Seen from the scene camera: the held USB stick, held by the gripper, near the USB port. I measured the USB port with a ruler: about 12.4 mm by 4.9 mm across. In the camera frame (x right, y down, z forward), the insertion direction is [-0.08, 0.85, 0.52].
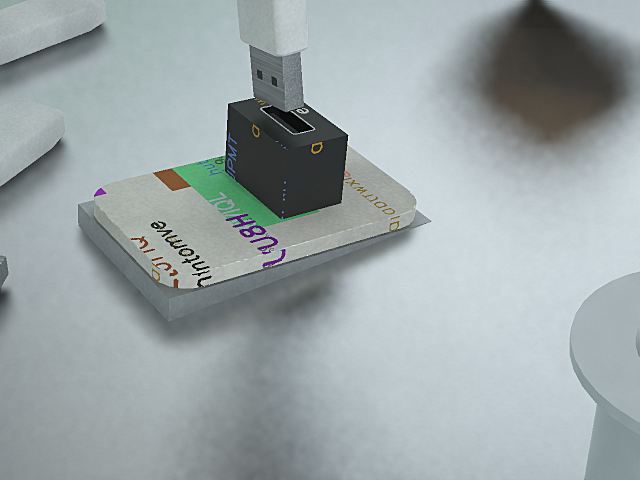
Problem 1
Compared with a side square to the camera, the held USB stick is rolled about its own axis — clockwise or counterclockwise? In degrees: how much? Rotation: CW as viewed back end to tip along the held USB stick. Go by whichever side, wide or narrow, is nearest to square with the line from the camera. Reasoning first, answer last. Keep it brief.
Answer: Across its tip, its midline runs from x=269, y=105 to x=288, y=99
Square to the camera, that would run from x=267, y=103 to x=289, y=101
So it's rolled about 32° counterclockwise
Answer: 32° counterclockwise

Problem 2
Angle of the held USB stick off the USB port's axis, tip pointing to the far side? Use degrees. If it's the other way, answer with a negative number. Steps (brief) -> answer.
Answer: Tip at x=278, y=102
10 mm back along its center line: x=274, y=54
If it were straight, that would be at x=281, y=56
The difference has a component of 1.8 px to the far side
At about 2.1 px/mm, that's 1.8 / 2.1 = 0.9 mm
Its back end leans asin(0.9 / 10) = 5° that way, so its tip points to the near side
Answer: -5

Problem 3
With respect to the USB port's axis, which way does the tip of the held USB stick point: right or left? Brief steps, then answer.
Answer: Tip at x=278, y=102
10 mm back along its center line: x=274, y=54
If it were straight, that would be at x=281, y=56
The difference has a component of 7.1 px left
At about 5.11 px/mm, that's 7.1 / 5.11 = 1.4 mm
Its back end leans asin(1.4 / 10) = 8° that way, so its tip points right
Answer: right

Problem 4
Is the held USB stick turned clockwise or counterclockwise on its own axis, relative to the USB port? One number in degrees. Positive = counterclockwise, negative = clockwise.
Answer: 1

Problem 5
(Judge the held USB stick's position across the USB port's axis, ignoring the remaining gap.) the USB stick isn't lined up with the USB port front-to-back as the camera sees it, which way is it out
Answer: forward, toward the camera

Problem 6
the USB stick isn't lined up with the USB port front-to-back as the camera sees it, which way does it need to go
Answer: back, away from the camera

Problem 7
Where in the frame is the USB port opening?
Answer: x=287, y=118

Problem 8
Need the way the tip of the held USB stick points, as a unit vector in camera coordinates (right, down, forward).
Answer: [0.06, 0.89, 0.45]

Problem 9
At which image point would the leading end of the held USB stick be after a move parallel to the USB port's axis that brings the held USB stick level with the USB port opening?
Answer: x=277, y=120
